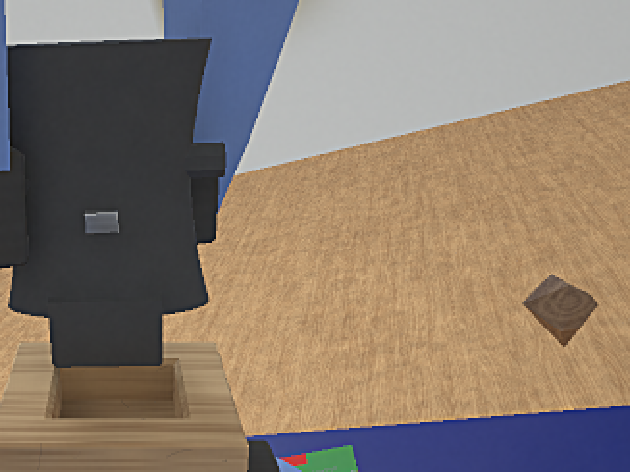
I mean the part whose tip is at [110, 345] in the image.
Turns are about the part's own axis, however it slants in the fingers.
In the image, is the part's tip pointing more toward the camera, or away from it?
away
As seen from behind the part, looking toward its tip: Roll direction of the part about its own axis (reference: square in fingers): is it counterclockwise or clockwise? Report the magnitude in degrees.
clockwise, 25 degrees
